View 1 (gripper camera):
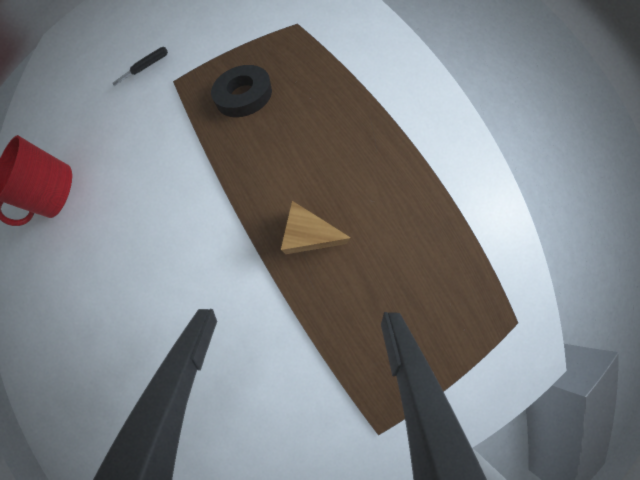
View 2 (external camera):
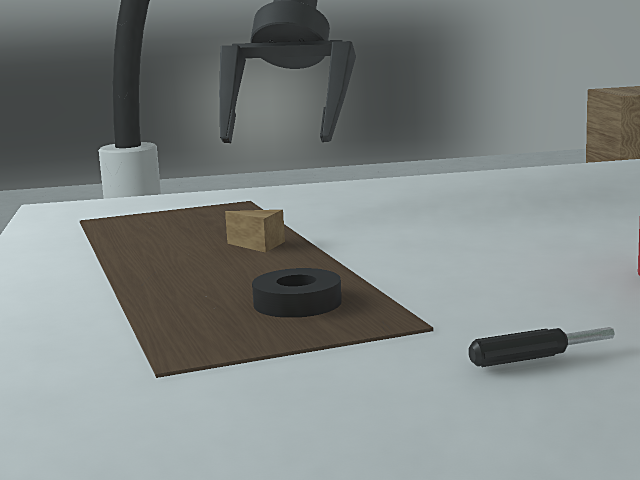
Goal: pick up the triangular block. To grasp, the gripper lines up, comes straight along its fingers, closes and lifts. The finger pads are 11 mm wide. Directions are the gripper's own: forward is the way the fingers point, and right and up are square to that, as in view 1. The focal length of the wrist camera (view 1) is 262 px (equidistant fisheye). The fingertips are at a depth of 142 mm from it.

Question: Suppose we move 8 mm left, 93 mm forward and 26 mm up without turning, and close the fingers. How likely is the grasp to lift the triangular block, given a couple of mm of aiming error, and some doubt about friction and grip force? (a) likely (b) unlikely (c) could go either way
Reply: b
